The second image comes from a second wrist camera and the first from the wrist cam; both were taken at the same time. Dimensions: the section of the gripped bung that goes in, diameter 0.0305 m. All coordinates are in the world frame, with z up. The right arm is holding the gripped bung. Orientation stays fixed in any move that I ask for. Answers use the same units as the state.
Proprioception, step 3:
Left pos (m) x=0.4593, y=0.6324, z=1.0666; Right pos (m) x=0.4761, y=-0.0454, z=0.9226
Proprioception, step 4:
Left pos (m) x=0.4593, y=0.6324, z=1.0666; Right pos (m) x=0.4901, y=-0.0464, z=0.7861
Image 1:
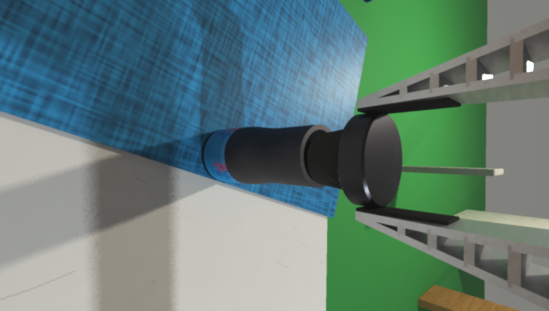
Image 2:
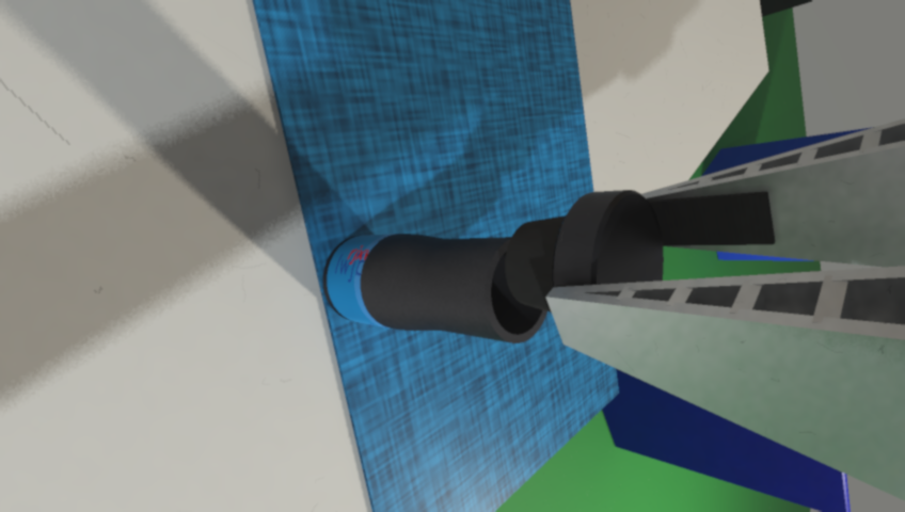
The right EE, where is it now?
x=0.4901, y=-0.0464, z=0.7861
